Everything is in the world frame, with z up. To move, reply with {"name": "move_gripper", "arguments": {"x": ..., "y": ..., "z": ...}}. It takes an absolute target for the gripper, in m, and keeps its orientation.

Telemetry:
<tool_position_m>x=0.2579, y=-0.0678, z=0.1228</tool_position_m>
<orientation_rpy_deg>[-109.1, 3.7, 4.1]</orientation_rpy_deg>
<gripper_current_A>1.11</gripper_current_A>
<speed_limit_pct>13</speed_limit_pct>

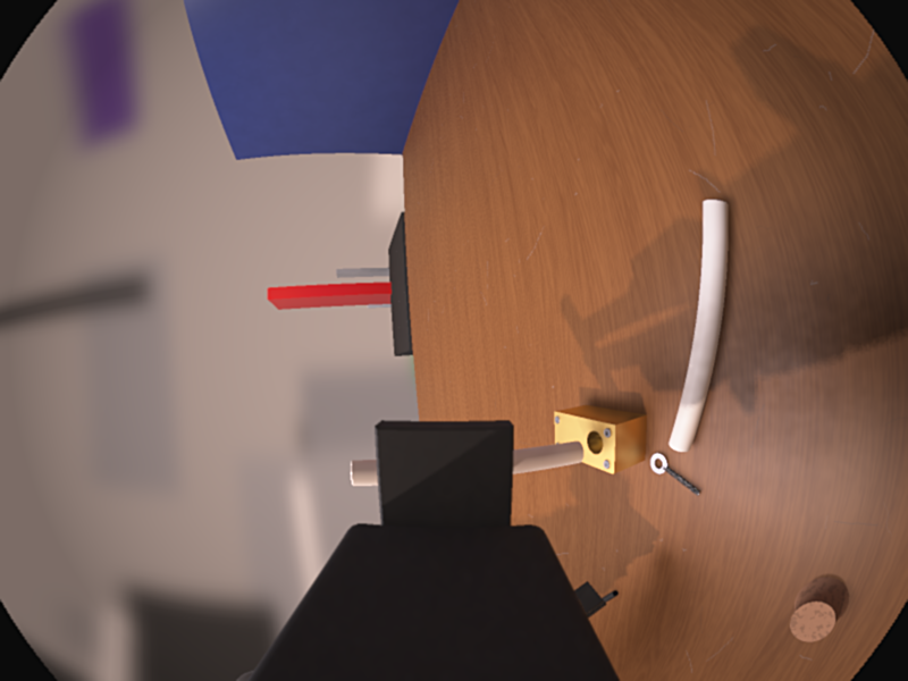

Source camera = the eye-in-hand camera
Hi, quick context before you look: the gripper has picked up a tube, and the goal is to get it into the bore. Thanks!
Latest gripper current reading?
1.11 A

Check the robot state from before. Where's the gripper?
x=0.2579, y=-0.0678, z=0.1228

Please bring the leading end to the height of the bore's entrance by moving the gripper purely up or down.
{"name": "move_gripper", "arguments": {"x": 0.2579, "y": -0.0678, "z": 0.1084}}
